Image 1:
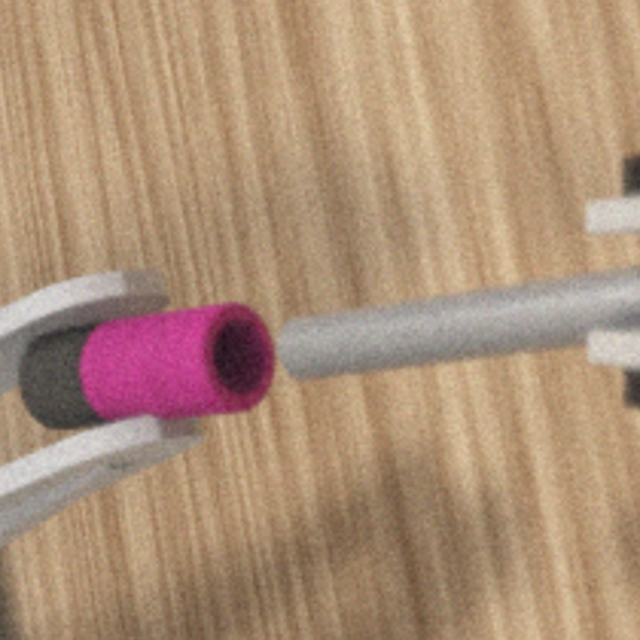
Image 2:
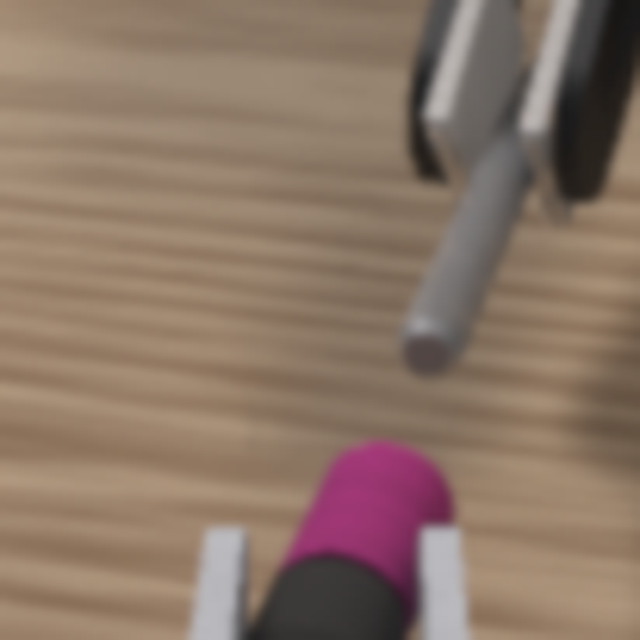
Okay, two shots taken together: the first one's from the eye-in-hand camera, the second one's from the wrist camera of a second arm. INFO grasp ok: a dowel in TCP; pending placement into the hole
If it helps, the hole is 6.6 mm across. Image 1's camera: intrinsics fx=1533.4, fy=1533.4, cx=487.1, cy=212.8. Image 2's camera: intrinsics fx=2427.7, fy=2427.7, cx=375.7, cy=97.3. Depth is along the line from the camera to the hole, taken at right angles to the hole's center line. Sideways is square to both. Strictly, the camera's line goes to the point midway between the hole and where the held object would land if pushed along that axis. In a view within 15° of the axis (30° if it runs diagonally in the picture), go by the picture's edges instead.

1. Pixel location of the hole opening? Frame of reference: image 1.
[240, 356]

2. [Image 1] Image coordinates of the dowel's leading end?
[293, 349]

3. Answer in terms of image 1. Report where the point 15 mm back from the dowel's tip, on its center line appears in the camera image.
[447, 328]

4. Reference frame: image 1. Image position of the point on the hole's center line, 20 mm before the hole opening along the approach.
[428, 333]

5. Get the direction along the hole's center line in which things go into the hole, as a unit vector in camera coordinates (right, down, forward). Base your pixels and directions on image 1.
[-0.82, 0.14, 0.55]

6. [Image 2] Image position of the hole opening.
[389, 500]

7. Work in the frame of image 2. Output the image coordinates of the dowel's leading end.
[426, 355]

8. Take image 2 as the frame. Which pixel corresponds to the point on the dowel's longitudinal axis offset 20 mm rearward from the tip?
[475, 242]

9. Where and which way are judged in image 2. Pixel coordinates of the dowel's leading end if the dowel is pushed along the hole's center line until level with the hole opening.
[392, 427]

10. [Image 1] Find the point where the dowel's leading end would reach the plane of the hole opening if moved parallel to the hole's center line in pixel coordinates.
[192, 362]

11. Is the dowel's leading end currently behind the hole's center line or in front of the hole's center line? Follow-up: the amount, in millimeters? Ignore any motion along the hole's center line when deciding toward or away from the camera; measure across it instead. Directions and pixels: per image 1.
6 mm in front

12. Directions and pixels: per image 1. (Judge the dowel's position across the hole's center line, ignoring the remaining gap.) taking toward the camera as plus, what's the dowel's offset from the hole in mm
+6 mm

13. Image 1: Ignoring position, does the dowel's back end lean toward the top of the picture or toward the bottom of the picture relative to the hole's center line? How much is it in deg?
1° up
